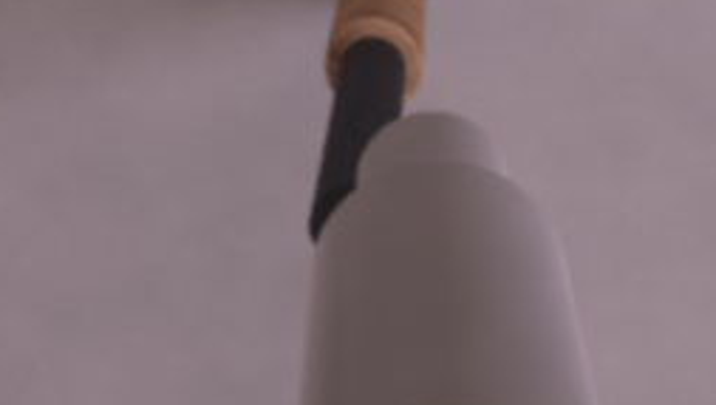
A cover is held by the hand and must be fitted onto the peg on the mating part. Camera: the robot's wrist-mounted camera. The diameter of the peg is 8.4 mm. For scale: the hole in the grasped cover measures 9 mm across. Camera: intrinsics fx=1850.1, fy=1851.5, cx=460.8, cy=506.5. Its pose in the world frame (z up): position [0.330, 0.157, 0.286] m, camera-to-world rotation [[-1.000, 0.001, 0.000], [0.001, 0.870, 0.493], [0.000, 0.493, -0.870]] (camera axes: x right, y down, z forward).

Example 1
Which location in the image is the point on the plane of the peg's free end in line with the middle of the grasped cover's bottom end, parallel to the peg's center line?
(432, 170)
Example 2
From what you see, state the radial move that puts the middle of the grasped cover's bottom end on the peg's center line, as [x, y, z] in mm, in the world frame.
[8.2, 6.0, 0.0]
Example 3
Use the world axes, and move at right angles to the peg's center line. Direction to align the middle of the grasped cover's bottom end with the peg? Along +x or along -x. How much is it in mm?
+x, 8.2 mm
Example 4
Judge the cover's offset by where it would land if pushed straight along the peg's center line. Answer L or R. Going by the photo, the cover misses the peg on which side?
R
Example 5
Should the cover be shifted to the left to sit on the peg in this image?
Yes
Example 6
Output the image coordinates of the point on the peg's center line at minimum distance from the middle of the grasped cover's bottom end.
(347, 242)
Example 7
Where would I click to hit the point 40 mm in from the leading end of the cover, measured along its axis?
(443, 362)
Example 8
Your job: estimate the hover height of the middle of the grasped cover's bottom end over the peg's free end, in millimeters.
3.8 mm
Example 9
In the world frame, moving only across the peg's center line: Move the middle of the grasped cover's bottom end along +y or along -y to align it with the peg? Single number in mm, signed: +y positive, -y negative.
6.0
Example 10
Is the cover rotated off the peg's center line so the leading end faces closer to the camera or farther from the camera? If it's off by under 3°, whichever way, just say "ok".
ok
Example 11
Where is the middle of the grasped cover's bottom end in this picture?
(431, 183)
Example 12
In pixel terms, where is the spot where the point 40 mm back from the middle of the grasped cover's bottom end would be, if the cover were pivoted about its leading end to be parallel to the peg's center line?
(424, 360)
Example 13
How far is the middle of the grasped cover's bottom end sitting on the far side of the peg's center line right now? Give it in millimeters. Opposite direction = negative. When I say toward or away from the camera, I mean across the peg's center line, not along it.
-6.9
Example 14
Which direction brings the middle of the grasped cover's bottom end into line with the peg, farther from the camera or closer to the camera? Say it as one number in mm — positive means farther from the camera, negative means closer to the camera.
6.9
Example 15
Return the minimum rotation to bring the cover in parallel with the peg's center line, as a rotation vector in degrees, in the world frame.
[0, 2, 0]
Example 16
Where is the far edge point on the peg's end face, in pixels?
(347, 262)
